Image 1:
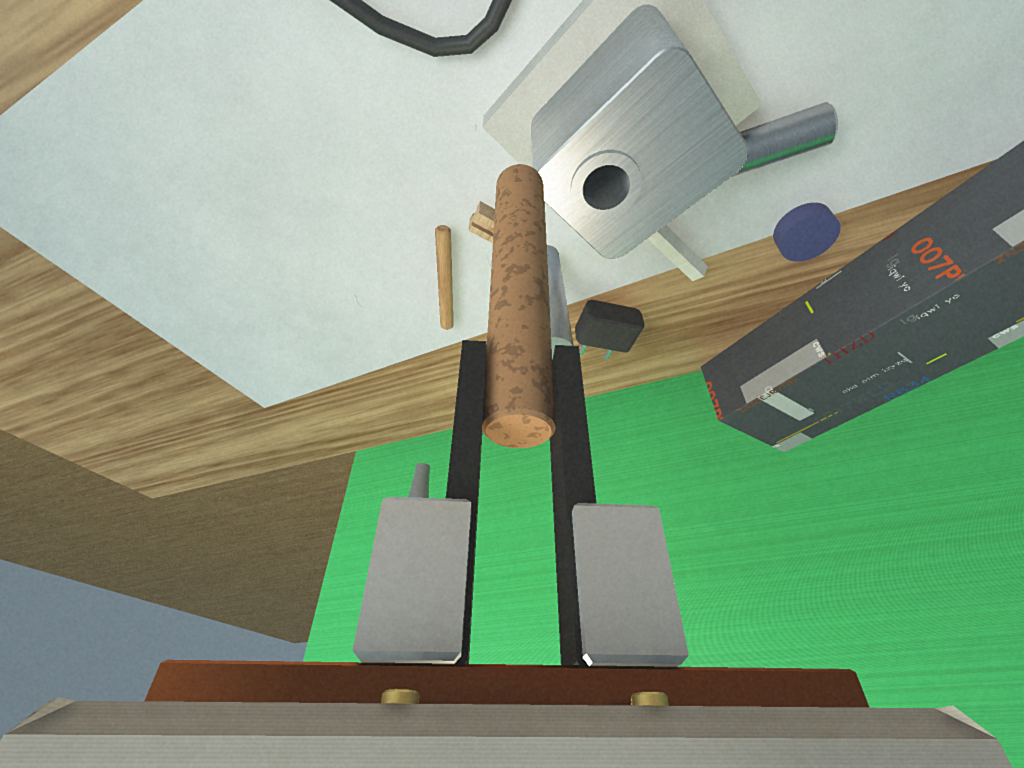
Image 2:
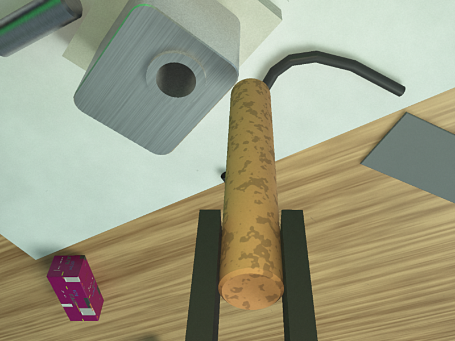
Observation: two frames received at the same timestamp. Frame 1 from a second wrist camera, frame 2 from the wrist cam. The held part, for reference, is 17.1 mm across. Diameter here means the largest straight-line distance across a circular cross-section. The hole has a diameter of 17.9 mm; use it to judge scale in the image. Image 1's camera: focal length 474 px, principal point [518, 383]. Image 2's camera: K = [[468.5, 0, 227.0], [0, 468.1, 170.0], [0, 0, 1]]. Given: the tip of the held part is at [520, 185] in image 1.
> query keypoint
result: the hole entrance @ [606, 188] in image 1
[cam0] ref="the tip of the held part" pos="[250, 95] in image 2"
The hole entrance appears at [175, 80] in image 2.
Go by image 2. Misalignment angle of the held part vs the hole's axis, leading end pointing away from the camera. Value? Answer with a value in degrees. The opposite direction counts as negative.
3.2
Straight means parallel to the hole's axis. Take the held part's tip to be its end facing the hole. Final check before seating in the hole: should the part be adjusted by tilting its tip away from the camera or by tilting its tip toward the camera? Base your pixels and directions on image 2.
It should be adjusted by tilting its tip 3.2° toward the camera.
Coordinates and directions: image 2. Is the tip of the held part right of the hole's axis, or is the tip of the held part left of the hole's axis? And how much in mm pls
33.0 mm right
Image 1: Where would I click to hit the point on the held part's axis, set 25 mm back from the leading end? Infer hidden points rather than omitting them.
[519, 228]
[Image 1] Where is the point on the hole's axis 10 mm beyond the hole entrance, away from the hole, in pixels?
[609, 202]
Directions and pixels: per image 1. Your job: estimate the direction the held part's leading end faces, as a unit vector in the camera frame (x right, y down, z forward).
[0.01, -0.81, 0.59]
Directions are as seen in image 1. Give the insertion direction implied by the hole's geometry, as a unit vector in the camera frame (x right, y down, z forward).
[0.00, -0.77, 0.64]
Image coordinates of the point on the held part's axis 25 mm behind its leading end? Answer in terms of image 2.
[250, 127]
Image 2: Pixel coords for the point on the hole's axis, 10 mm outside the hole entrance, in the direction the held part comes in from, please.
[173, 92]
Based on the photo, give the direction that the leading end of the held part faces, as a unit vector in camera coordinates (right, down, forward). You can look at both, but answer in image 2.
[0.04, -0.62, 0.78]
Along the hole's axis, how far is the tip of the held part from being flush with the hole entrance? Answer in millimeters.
8.0 mm
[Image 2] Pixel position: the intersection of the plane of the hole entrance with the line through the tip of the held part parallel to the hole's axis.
[250, 85]
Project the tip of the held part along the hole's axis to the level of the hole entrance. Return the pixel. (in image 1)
[520, 174]
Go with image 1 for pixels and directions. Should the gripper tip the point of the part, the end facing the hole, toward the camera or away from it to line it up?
Away from it
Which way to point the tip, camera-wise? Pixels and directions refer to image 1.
Away from the camera.
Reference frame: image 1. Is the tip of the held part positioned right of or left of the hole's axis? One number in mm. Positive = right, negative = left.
-31.1
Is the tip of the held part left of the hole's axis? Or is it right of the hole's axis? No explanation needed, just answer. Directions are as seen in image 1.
left
